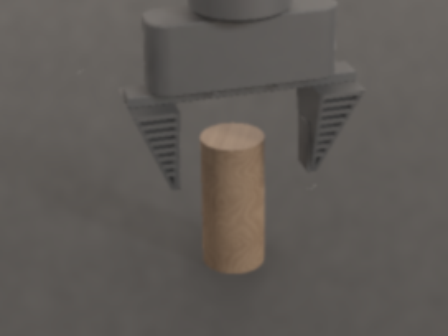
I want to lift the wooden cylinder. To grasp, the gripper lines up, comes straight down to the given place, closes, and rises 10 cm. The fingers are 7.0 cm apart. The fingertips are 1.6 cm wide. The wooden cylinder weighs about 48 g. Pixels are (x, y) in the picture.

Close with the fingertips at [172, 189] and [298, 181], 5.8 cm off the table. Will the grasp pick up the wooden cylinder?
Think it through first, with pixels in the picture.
Way in: clear.
The fingers overlap it by 2.2 cm from their tips.
Width at the pads: 3.1 cm
Once gripped, the pads press on it about 15° from head-on.
Weight: about 48 g
Center of mass: [232, 198], 1.5 cm horizontally from the middle of where it's gripped
The pads can hold that.
Answer: Yes.
